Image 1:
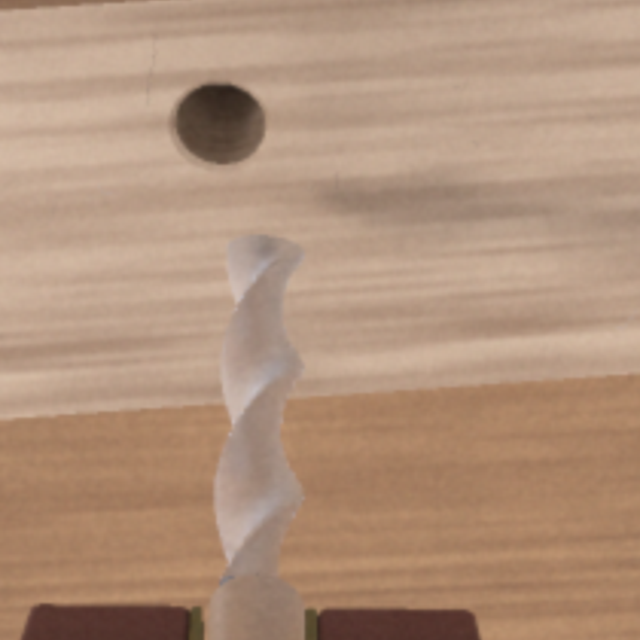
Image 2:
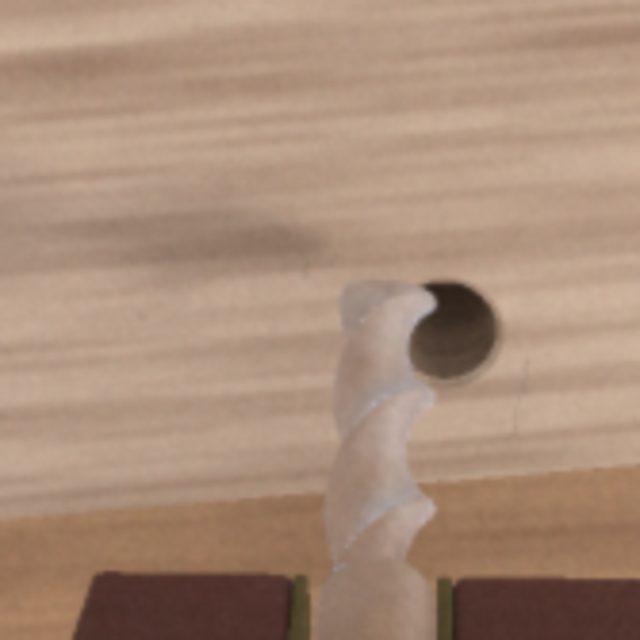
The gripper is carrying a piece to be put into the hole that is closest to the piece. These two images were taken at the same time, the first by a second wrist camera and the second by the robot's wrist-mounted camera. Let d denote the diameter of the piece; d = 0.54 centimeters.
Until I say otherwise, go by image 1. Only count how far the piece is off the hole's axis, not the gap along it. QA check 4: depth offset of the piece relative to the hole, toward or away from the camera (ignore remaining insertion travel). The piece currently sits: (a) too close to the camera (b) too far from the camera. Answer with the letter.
b

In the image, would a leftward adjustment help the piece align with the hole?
Yes

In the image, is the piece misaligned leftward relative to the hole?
No

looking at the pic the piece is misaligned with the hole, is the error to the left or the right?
to the right
